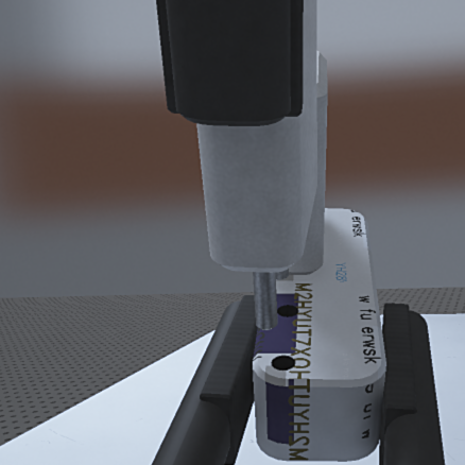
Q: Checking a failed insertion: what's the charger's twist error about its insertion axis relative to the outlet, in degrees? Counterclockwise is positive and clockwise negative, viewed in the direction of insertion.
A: -4°
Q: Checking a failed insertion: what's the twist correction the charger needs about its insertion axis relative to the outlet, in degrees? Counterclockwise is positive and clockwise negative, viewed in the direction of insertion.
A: 4°
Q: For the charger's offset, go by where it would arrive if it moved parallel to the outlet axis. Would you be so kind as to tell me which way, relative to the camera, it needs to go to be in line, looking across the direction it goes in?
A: Toward the camera
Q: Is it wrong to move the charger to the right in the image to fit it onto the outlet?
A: No
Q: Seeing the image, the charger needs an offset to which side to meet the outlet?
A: The right
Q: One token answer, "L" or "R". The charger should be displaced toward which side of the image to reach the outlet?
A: R
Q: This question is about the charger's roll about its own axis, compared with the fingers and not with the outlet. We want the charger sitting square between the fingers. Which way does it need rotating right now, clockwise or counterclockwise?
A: It needs rotating counterclockwise, by 4°.
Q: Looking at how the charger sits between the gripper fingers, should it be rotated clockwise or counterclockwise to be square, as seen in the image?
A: Counterclockwise
